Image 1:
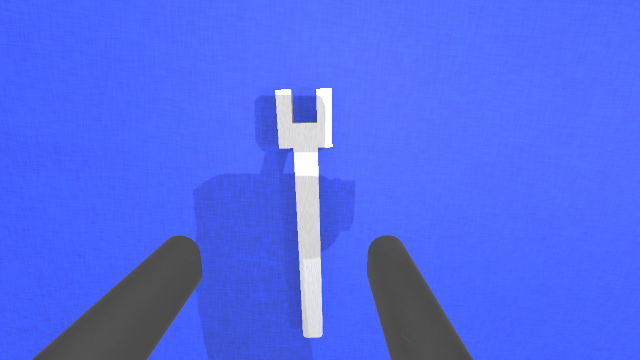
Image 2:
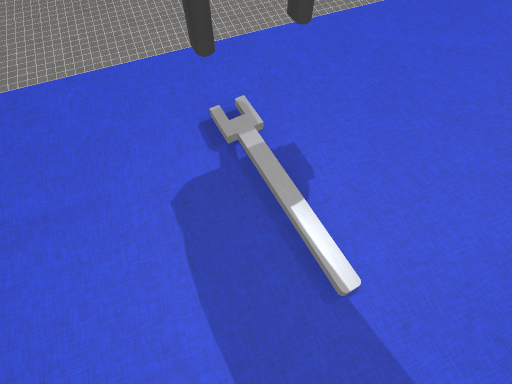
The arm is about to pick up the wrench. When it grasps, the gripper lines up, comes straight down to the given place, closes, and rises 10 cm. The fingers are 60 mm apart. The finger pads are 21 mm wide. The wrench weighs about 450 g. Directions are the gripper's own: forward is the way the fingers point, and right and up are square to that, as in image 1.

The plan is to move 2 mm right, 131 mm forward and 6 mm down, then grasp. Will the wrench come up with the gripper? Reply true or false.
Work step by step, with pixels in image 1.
Open fingertips: (271, 179) and (342, 179)
Their height above the table: 6 mm
Way in: clear.
The fingers overlap it by 6 mm from their tips.
Width at the pads: 18 mm
Once gripped, the pads press on it head-on.
Weight: about 450 g
Center of mass: (308, 215), 33 mm horizontally from the middle of where it's gripped
The pads can hold that.
Answer: true

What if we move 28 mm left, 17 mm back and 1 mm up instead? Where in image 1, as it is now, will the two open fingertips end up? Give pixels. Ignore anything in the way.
(88, 287) and (284, 287)

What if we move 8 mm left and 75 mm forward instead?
(239, 194) and (334, 194)
